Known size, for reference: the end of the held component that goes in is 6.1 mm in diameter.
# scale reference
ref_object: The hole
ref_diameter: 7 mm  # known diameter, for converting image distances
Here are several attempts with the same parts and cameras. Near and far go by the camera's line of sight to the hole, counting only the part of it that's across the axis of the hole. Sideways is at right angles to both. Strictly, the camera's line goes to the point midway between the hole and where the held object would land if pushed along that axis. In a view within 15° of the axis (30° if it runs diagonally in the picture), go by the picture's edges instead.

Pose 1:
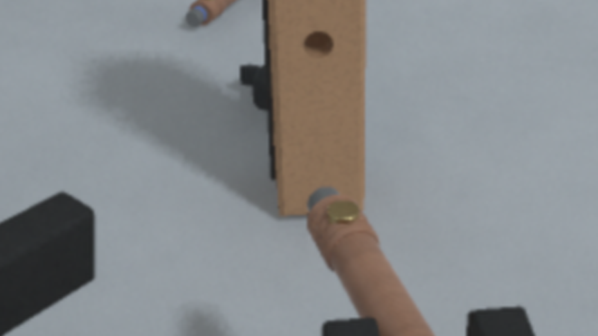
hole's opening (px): x=318, y=44
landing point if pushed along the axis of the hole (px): x=303, y=46
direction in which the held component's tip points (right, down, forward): [-0.33, -0.43, 0.84]

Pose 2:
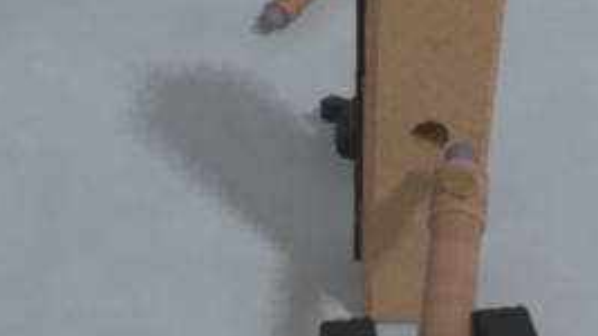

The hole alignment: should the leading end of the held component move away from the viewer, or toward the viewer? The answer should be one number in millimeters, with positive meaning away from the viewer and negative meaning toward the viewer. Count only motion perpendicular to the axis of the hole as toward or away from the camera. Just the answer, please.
0.6

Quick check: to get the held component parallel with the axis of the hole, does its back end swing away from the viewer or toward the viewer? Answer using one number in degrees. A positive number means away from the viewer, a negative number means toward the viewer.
-7
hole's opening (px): x=429, y=136
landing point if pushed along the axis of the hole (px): x=458, y=129
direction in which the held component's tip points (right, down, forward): [0.16, -0.68, 0.71]

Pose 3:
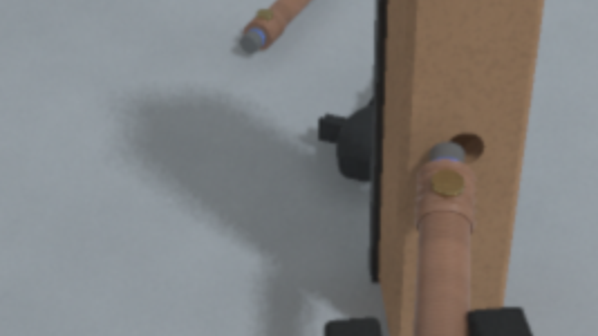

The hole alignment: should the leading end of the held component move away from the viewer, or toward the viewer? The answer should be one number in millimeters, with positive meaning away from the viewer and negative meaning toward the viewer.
1.0

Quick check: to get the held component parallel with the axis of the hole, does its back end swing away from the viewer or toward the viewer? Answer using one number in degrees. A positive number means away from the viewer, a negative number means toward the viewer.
-7
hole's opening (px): x=464, y=149
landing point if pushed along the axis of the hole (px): x=445, y=150
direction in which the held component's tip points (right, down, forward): [0.10, -0.69, 0.72]

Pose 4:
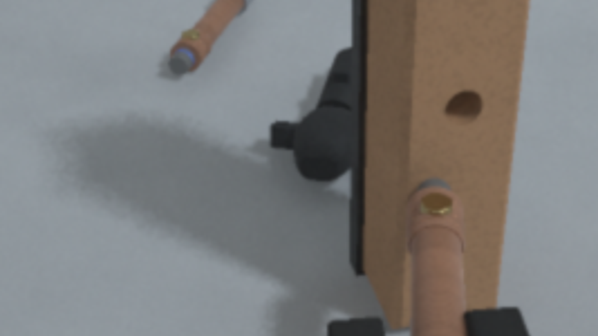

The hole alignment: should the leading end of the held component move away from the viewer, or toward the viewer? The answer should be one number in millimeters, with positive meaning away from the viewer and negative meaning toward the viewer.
-10.7

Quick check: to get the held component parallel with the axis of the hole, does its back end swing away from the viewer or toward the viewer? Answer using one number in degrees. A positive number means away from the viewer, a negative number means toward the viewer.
12
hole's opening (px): x=463, y=108
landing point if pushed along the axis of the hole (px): x=431, y=188
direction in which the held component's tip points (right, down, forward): [0.07, -0.46, 0.88]

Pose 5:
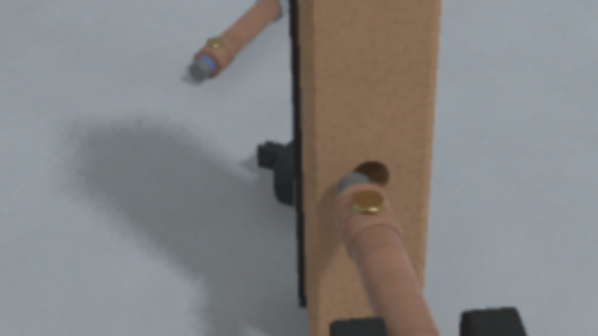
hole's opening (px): x=370, y=176
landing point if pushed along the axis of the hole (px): x=351, y=178
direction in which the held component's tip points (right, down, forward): [-0.22, -0.51, 0.83]

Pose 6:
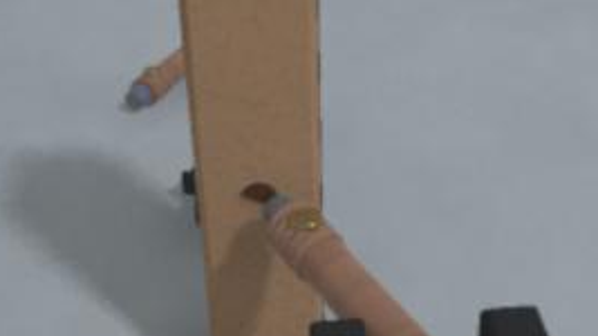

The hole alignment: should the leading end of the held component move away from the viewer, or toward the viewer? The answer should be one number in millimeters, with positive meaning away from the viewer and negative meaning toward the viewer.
1.8

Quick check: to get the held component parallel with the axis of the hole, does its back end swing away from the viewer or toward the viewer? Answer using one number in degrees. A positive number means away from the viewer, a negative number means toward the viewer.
1
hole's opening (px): x=258, y=198
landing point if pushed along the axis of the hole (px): x=276, y=189
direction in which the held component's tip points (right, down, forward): [-0.50, -0.40, 0.76]

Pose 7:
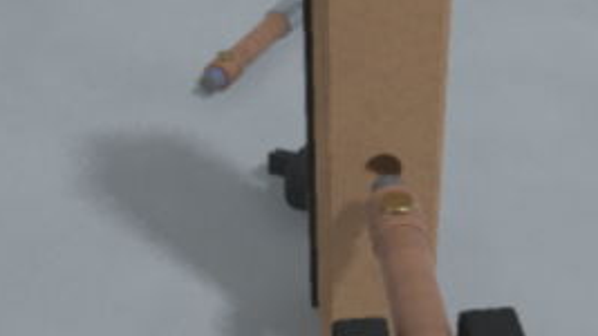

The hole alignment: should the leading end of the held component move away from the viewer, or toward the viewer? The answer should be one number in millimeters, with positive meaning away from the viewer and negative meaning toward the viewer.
0.0

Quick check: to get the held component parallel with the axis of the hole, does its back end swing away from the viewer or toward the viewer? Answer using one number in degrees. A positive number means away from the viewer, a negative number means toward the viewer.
0
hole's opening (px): x=383, y=169
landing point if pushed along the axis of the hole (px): x=383, y=169
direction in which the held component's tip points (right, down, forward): [-0.10, -0.49, 0.87]
